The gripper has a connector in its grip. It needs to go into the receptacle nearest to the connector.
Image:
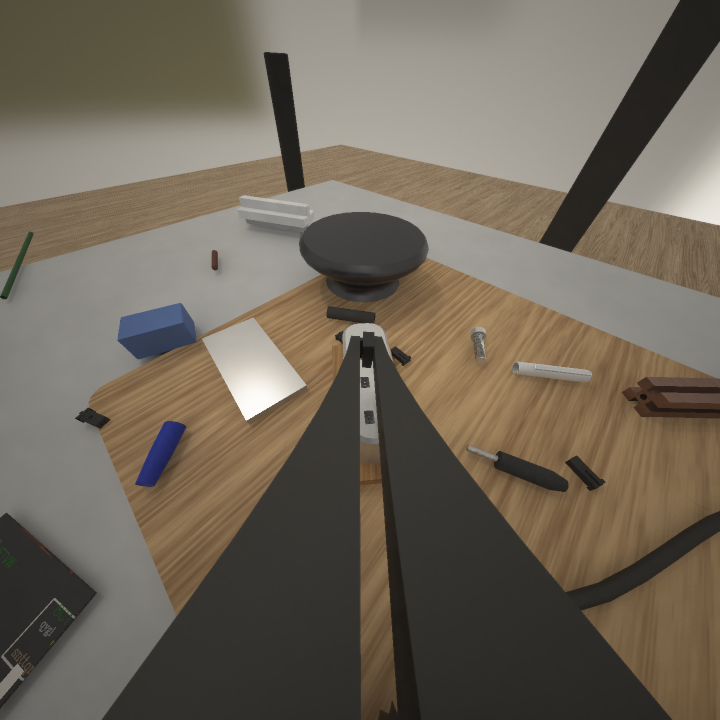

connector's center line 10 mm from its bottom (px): (367, 349)
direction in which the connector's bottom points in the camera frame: [-0.03, 0.60, 0.80]
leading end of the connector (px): (366, 362)
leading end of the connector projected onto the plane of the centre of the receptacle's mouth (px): (365, 385)
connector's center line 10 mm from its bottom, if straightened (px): (367, 348)
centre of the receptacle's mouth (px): (365, 382)
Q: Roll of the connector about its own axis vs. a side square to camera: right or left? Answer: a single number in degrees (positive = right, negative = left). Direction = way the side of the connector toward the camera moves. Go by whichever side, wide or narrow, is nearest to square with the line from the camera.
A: 5
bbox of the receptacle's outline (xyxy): [360, 376, 370, 388]
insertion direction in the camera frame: [-0.02, 0.64, 0.77]
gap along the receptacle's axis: 20 mm
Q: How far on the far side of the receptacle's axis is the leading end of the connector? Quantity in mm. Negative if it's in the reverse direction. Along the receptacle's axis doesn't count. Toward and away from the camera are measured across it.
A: -2
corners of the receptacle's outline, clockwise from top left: (360, 377), (368, 376), (370, 387), (361, 388)
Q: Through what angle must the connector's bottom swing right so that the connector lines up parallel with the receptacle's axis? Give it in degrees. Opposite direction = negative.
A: 1
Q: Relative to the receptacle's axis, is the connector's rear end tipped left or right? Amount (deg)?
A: 1° right
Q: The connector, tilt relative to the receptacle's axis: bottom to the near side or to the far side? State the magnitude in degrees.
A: 3° to the far side
